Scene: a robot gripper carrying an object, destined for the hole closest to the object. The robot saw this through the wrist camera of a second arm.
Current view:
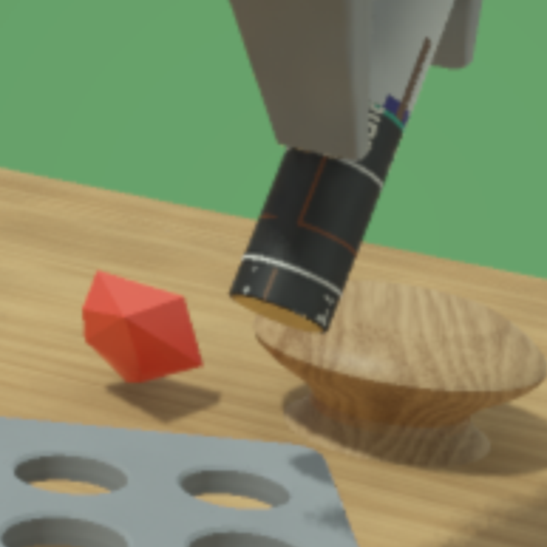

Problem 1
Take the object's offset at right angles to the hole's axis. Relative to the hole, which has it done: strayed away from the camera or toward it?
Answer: away
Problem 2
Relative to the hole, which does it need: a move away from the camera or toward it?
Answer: toward
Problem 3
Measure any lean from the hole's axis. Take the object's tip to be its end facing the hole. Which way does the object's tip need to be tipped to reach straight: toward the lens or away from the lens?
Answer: Away from the lens, by 23°.
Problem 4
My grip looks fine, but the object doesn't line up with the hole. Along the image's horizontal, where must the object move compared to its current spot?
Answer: To the left of it.
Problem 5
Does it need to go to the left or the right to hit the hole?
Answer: left
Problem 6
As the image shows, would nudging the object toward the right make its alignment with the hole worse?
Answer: Yes
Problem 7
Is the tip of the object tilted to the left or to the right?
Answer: The tip is tilted to the left.
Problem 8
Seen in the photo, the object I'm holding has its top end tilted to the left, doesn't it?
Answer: No
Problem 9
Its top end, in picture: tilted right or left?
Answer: right
